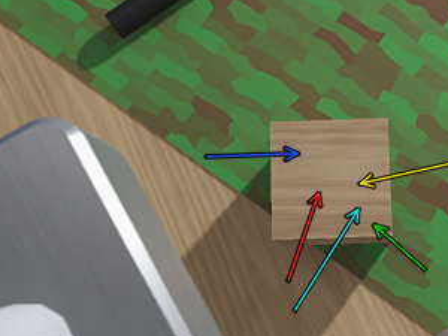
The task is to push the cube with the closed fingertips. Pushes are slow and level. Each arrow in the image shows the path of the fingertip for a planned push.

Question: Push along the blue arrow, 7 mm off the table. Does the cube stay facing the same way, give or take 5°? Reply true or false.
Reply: false
